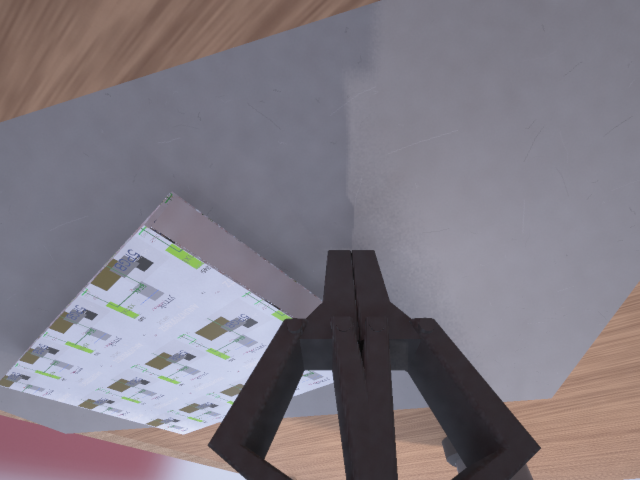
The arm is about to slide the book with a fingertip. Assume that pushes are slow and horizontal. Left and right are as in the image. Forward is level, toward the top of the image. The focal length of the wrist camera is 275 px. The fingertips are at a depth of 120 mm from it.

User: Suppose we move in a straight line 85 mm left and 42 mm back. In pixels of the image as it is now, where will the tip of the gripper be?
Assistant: (187, 321)

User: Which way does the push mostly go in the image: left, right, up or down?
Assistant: left

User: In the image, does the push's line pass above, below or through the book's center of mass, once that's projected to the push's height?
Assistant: Above it

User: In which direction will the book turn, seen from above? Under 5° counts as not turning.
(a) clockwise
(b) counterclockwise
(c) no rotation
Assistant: b

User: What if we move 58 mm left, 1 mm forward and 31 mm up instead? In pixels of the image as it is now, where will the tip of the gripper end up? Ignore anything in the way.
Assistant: (190, 328)

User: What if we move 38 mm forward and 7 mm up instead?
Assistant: (359, 203)

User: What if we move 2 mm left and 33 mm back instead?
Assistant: (340, 313)

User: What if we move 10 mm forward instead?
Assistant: (351, 252)
